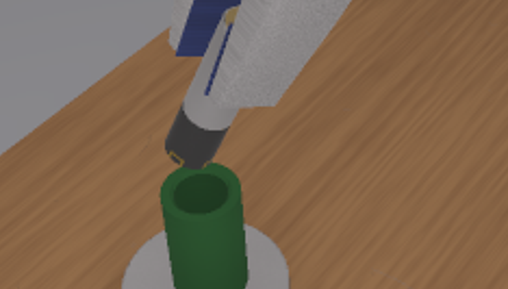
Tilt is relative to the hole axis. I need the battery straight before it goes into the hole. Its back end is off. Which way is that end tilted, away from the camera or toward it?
Toward the camera.

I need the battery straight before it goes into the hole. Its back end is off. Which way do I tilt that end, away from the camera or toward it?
Away from the camera.

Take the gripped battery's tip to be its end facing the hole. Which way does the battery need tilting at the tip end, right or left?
Right

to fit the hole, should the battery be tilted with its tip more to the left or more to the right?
right

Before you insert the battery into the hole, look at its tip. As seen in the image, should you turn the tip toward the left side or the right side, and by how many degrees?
The right side, 22 degrees

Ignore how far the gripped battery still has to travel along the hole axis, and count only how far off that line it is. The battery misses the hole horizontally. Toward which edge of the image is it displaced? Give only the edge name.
left

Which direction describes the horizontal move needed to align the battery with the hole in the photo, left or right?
Right

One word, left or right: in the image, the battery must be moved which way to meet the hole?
right
